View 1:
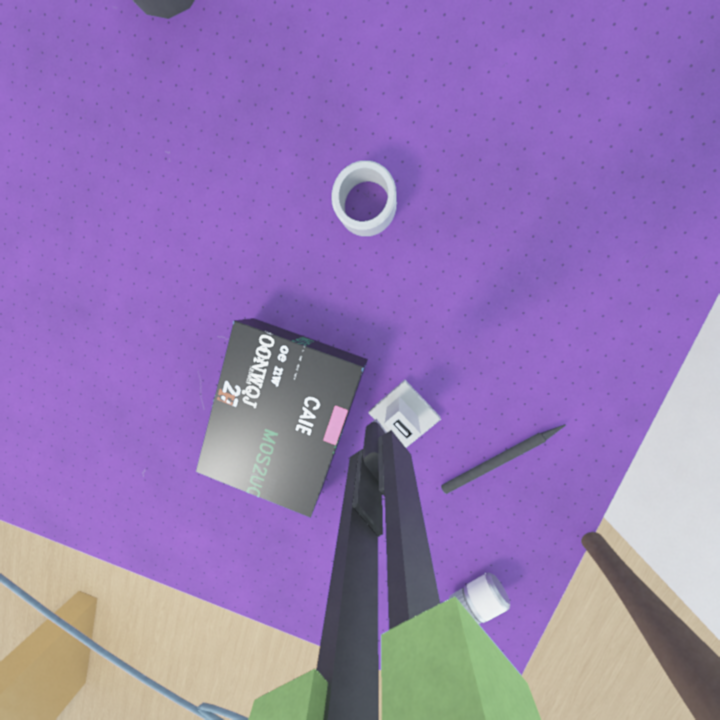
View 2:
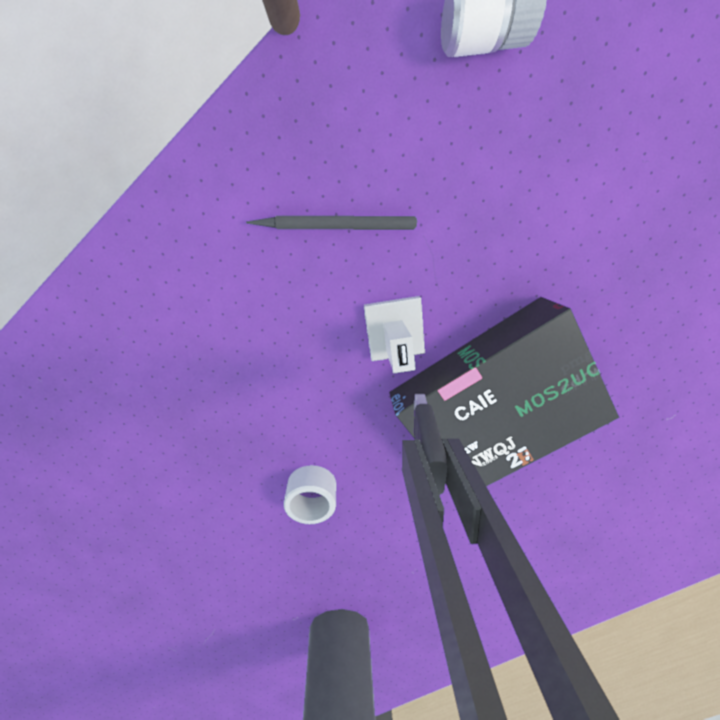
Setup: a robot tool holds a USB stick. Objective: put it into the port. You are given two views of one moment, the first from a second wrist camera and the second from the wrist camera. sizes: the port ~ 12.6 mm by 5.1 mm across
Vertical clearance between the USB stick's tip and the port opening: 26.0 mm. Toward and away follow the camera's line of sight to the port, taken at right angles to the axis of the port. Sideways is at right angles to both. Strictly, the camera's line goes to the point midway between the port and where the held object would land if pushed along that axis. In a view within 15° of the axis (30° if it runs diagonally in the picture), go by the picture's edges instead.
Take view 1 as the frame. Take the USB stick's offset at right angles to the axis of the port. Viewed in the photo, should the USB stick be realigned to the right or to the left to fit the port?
Right

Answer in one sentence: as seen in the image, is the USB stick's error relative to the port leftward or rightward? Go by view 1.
Its error is leftward.

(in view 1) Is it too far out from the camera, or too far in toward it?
Too far in toward the camera, 9.1 mm.

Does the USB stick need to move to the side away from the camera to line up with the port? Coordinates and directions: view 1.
Yes

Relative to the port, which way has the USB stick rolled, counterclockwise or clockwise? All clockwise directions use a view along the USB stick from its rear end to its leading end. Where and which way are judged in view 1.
Clockwise

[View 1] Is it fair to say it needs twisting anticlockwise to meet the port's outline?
Yes

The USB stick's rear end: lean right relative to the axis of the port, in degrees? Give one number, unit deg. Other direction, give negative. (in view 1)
4

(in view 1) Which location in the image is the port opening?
[402, 428]

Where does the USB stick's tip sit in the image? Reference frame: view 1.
[380, 429]

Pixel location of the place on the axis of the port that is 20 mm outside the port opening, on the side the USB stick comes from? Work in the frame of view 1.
[403, 443]

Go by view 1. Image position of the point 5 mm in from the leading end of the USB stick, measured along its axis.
[380, 433]

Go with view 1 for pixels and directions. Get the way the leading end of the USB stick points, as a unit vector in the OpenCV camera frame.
[0.08, -0.11, 0.99]

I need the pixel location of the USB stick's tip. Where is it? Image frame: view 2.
[419, 404]

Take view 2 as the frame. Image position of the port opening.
[402, 355]

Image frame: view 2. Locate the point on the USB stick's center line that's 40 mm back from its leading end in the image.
[433, 464]

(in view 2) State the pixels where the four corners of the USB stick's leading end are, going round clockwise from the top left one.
[415, 394], [424, 394], [423, 415], [413, 415]

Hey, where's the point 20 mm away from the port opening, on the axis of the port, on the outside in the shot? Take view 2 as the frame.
[410, 371]

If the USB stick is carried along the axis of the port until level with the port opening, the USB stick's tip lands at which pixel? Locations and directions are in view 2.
[408, 379]

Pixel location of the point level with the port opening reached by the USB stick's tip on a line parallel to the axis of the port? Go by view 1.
[382, 412]
